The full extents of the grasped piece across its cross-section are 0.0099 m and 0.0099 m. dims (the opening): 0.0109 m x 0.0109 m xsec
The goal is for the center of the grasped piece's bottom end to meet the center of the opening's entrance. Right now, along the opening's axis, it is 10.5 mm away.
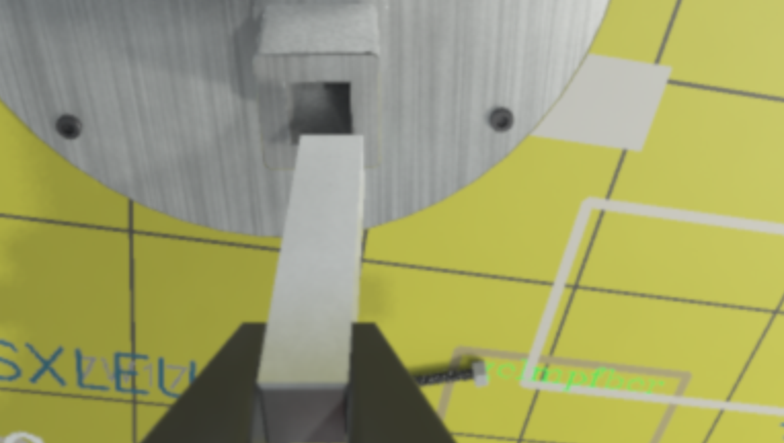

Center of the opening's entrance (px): [319, 114]
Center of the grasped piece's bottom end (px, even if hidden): [333, 161]
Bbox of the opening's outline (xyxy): [284, 82, 352, 144]
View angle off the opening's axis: 24 degrees
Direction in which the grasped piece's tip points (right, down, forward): [0.00, -0.65, 0.76]
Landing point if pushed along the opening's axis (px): [334, 133]
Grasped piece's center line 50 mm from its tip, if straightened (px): [326, 353]
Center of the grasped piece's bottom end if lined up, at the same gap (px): [317, 141]
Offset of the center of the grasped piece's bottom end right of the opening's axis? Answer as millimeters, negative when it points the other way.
3
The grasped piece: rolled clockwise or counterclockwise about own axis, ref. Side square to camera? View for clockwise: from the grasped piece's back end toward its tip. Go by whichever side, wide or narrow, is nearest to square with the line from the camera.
Counterclockwise
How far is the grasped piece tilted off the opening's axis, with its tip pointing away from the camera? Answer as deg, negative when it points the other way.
-1
